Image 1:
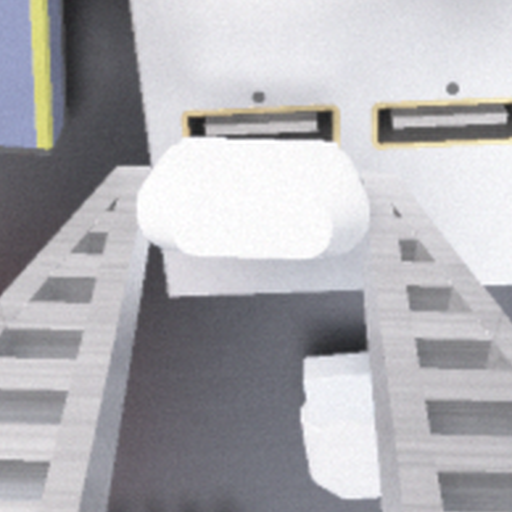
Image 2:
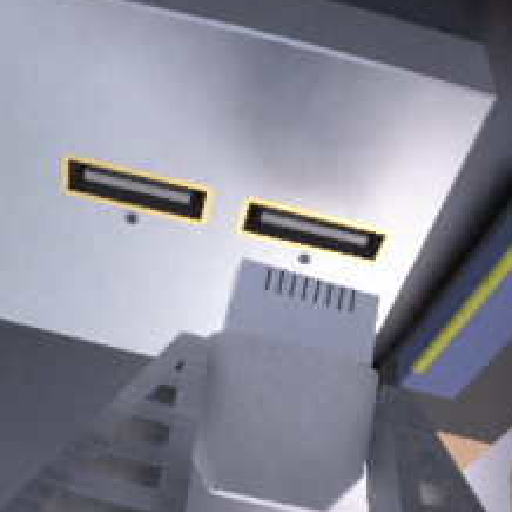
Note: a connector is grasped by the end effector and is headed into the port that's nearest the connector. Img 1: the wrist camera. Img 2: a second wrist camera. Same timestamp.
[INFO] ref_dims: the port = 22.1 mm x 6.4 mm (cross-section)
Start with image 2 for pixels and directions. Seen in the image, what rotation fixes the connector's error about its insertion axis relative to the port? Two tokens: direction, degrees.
anticlockwise 4
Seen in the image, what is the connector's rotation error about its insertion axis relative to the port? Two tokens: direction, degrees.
clockwise 4
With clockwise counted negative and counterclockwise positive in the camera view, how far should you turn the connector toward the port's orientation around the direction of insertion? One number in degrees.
+4°
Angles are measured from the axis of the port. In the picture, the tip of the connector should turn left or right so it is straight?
left
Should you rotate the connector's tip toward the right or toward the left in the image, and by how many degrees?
Toward the left, 5°
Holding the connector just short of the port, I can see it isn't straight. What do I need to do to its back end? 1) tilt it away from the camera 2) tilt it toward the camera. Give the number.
2
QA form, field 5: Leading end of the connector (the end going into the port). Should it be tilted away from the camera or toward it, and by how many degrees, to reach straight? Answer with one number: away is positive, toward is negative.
20°
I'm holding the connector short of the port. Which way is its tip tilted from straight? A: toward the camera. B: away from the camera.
A
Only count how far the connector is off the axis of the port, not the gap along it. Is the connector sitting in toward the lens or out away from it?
out
